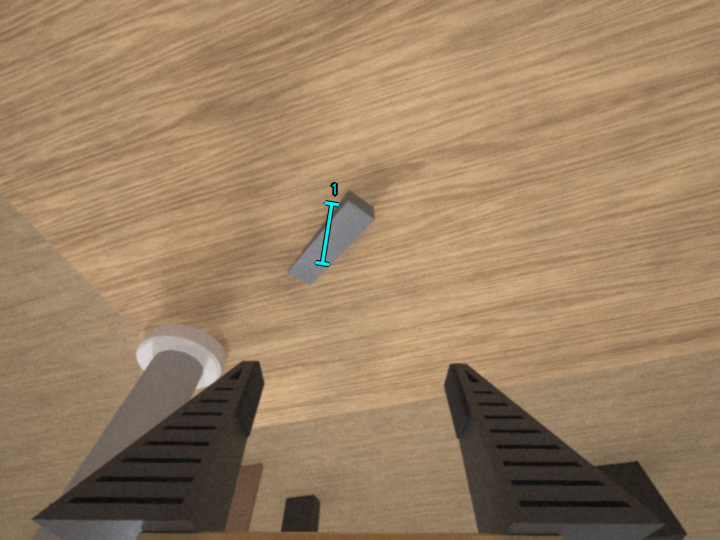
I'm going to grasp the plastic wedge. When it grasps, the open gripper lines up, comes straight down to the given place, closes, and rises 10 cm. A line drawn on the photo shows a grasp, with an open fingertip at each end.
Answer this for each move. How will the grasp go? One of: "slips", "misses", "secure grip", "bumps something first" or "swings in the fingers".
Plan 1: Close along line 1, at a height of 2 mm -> bumps something first
